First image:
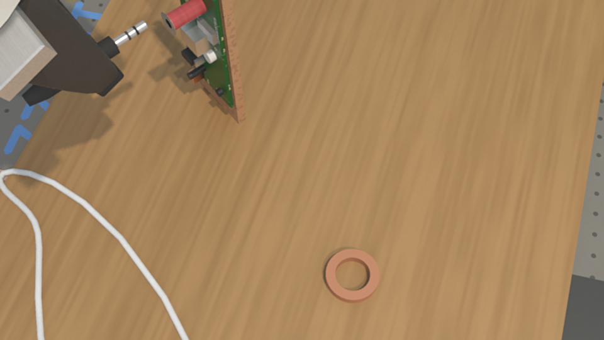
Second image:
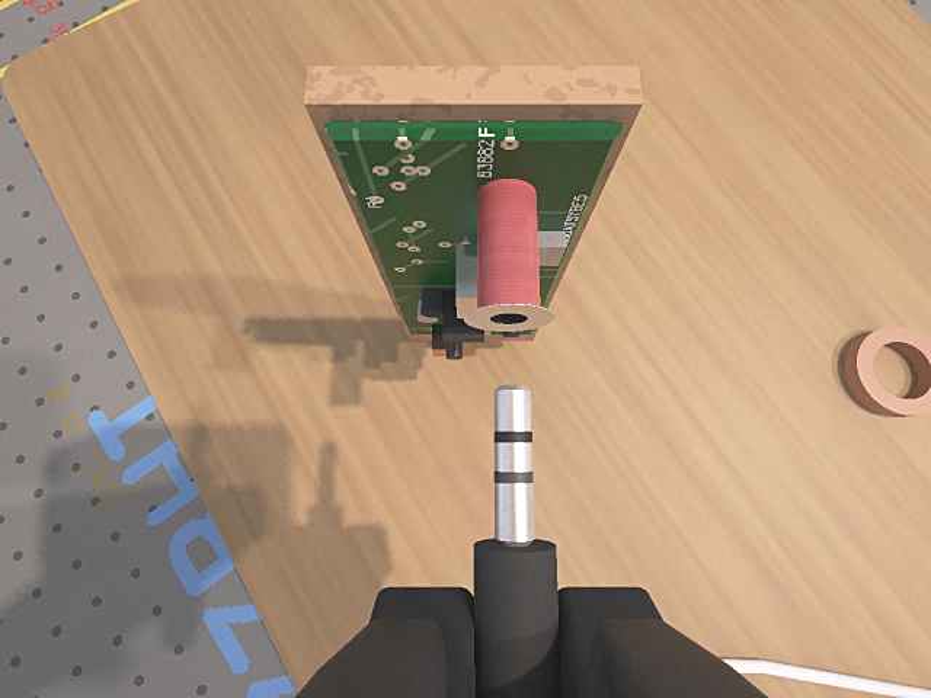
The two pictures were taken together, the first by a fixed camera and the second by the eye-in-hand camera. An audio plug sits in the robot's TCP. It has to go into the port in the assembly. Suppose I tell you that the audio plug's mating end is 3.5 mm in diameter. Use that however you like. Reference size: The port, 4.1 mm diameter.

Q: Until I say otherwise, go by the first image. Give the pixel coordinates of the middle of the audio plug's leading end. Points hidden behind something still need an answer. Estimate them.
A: [146, 23]

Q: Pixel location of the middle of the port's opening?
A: [168, 23]

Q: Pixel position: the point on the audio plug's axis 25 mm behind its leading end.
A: [88, 60]

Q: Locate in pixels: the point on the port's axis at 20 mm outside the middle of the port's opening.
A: [123, 50]

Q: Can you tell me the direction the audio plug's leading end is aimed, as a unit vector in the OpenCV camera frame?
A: [0.77, -0.58, 0.26]

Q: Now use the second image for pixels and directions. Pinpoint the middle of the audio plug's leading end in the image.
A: [512, 386]

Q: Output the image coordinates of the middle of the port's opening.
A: [508, 318]

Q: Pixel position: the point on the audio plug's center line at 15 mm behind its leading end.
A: [514, 556]

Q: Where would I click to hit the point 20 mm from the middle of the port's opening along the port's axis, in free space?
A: [512, 510]

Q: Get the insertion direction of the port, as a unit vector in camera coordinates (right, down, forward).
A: [0.00, -0.97, 0.25]

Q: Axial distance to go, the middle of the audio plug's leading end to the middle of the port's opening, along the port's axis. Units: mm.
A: 8.5 mm

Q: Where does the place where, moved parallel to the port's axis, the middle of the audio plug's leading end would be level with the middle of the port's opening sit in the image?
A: [510, 299]

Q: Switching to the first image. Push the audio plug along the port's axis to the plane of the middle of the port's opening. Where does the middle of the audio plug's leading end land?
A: [165, 12]

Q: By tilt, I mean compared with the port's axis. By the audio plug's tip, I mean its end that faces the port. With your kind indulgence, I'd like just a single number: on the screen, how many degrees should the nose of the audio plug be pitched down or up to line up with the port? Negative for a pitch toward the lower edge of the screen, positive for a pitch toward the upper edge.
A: -2°

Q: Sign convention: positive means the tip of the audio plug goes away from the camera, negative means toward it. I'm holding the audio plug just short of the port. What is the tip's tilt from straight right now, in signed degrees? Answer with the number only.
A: -2

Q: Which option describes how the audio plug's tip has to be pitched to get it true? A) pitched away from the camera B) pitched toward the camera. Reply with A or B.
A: A

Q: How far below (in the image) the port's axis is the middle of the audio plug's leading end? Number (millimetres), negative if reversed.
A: -4.0

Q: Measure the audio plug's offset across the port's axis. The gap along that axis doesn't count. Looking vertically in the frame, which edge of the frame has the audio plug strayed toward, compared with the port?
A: The top edge

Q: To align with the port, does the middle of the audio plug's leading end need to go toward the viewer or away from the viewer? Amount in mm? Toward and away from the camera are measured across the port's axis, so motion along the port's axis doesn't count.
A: 4.6 mm away

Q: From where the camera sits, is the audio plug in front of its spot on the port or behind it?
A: in front

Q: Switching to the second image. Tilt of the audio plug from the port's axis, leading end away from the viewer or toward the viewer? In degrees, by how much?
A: 3° toward

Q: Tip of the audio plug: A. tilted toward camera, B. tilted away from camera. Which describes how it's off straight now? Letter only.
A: A
